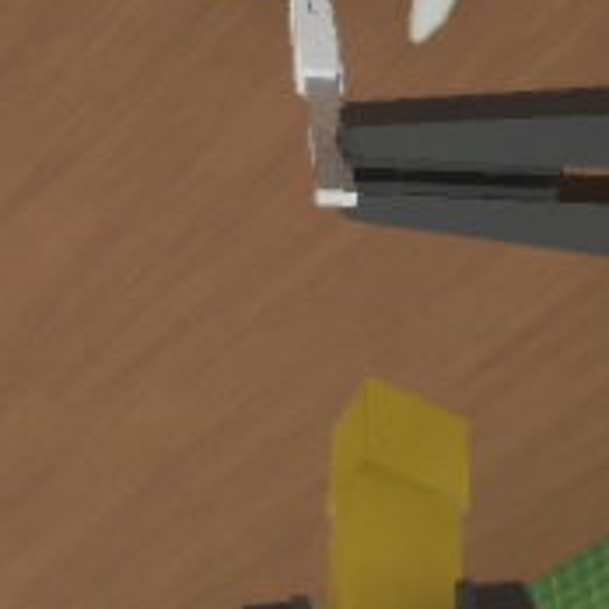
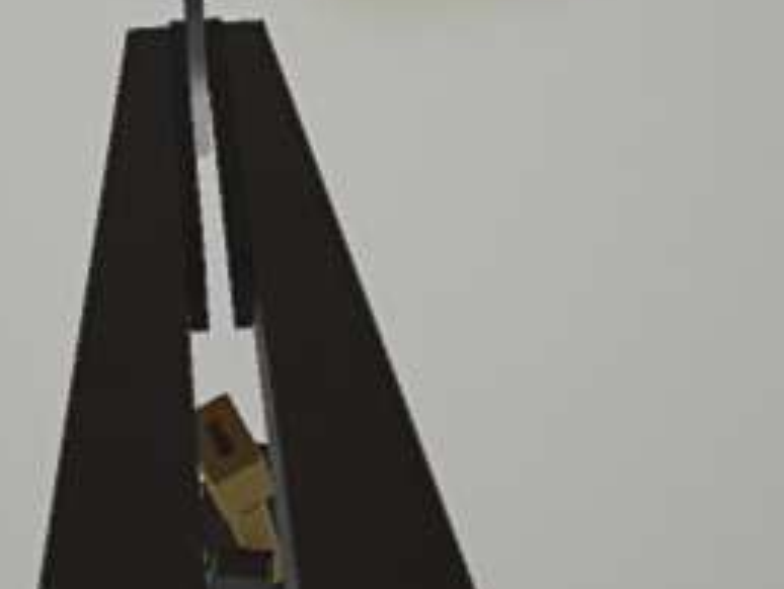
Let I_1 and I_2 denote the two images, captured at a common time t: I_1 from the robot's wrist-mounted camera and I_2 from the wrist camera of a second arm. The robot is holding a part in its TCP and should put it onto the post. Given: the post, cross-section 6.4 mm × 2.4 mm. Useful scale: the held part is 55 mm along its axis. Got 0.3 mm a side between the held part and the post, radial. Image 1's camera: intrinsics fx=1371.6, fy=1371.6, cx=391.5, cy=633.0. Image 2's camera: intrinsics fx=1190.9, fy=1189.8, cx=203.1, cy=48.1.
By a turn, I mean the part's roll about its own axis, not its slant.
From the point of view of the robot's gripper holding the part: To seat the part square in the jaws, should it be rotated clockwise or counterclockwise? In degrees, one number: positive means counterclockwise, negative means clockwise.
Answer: 32
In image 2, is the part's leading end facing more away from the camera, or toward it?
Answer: Toward
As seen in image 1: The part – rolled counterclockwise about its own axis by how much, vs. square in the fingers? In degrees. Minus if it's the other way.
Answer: -32
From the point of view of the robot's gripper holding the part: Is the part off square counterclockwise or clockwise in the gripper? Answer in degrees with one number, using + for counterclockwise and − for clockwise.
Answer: -32
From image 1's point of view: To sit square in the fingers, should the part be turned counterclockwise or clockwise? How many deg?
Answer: Counterclockwise, 32°
